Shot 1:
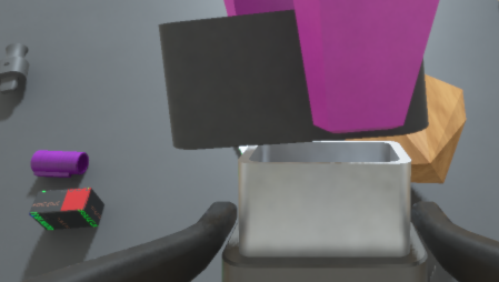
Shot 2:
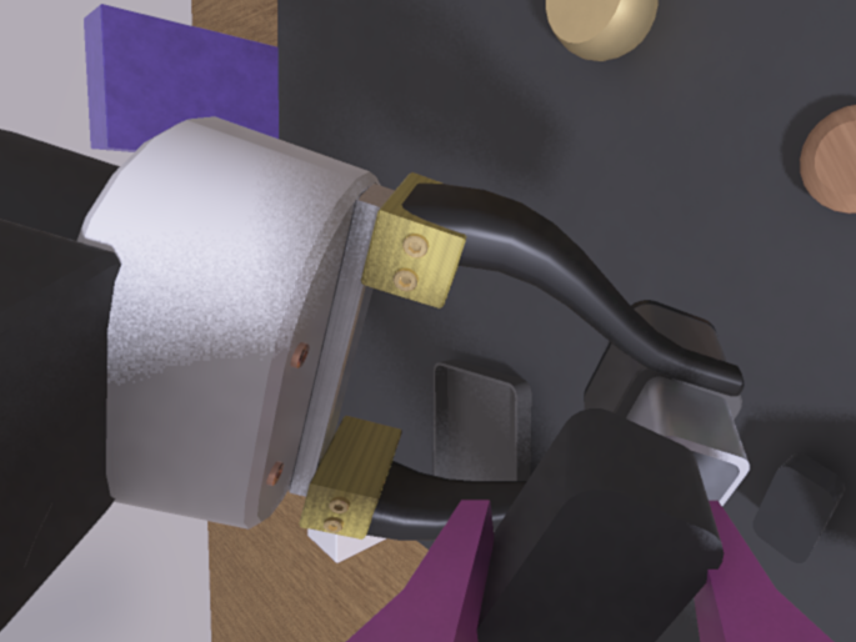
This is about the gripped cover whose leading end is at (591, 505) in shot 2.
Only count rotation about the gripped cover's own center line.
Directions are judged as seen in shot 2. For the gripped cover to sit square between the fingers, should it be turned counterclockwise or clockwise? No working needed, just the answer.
counterclockwise
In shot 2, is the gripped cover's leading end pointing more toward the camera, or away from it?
away
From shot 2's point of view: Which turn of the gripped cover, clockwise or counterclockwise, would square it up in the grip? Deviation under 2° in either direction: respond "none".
counterclockwise
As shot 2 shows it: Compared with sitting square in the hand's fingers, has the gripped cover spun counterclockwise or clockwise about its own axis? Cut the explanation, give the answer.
clockwise
